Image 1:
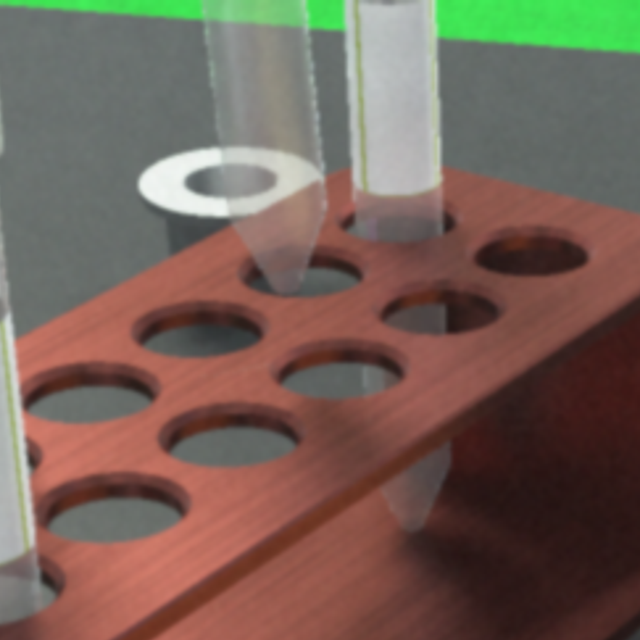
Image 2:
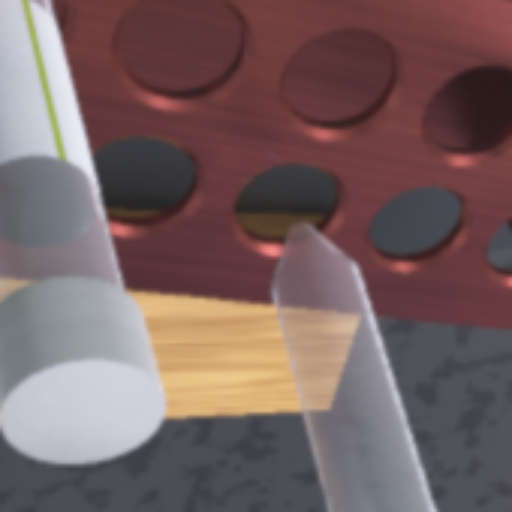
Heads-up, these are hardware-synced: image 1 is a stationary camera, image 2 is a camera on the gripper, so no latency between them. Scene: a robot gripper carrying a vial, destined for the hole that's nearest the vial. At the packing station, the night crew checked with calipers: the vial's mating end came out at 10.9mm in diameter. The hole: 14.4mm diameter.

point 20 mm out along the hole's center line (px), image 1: (331,207)
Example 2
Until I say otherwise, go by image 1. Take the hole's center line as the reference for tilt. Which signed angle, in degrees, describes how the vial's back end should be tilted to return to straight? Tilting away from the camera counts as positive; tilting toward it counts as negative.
+3°
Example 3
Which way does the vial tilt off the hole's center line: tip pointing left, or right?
right
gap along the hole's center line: 9.9 mm
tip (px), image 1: (286,288)
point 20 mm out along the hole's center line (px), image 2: (328,316)
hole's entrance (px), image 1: (340,367)
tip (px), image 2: (300,231)
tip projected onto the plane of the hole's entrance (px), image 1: (291,367)
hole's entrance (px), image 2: (289,210)
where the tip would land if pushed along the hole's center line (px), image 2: (281,179)
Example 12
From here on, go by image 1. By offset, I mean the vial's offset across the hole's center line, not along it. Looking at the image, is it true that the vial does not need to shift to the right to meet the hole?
No
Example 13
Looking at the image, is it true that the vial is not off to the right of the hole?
Yes
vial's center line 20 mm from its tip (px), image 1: (268,126)
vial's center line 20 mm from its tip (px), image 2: (333,343)
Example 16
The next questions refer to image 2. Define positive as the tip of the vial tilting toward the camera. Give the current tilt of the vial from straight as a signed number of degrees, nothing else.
-2
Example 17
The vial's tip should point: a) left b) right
a
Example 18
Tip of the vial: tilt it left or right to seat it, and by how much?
Left by 3°
